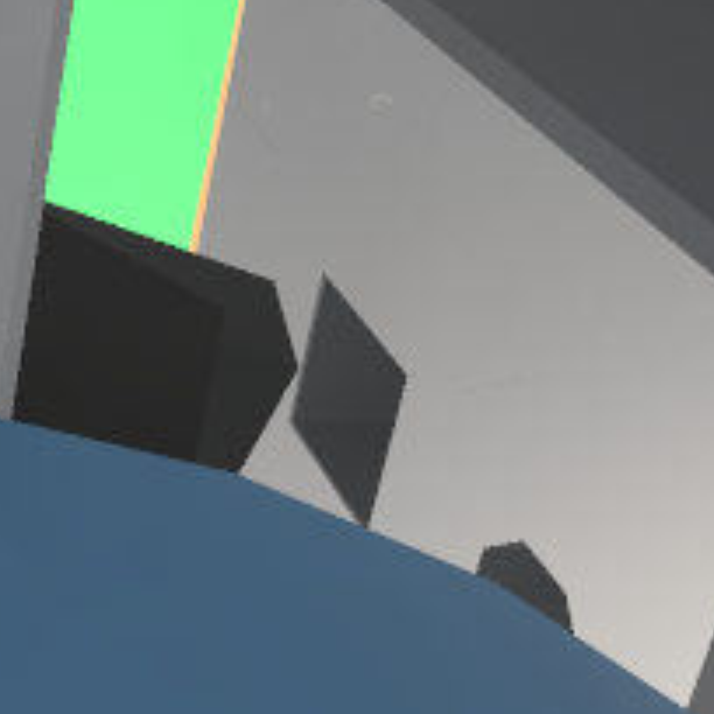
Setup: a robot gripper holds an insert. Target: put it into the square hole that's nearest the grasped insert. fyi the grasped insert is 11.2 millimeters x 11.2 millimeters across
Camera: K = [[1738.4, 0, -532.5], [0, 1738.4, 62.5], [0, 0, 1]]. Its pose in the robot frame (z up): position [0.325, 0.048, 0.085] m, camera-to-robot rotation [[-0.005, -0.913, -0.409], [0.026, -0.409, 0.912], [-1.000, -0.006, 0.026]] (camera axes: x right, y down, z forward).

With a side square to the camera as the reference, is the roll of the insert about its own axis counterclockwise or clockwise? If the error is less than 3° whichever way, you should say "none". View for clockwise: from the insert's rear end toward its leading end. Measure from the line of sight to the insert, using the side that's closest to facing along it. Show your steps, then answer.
Across its leading end, its midline runs from (211, 456) to (285, 322)
Square to the camera, that would run from (219, 471) to (275, 310)
So it's rolled about 28° clockwise
Final answer: Clockwise

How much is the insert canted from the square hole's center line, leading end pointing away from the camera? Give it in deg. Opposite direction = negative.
-4

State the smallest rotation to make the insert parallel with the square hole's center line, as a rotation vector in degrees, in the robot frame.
[14, -15, 0]

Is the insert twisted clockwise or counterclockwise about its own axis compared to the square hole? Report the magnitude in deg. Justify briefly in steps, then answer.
Across its leading end, its midline runs from (211, 456) to (285, 322)
Matched to the square hole, that would run from (211, 456) to (285, 322)
So it's rolled about 0°
Final answer: 0°

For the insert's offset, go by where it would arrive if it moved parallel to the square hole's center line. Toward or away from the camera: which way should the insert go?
Toward the camera

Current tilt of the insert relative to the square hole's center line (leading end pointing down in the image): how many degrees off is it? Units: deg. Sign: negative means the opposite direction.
20

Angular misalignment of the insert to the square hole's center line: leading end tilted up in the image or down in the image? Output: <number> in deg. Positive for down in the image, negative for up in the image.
20

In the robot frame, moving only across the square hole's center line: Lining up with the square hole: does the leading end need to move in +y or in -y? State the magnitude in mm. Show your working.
Move down in the image ≈ 0.6 mm, along [-0.82, -0.57, 0.00]
Move away from the camera ≈ -0.8 mm, along [-0.57, 0.82, 0.00]
y: 0.6 × -0.57 + -0.8 × 0.82 = -1.0 mm
Final answer: -y, 1.0 mm

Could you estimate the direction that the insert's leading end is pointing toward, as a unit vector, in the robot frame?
[-0.25, -0.25, -0.94]

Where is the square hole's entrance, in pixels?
(344, 400)

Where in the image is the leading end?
(247, 390)

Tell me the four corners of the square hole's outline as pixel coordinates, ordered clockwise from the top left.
(323, 275), (405, 376), (365, 532), (290, 421)

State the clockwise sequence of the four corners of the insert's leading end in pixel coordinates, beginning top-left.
(273, 280), (298, 368), (220, 505), (203, 410)

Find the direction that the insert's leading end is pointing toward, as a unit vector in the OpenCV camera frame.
[0.93, 0.33, -0.15]

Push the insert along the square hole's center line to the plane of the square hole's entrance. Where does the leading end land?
(337, 391)

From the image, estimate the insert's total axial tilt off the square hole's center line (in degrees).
20°
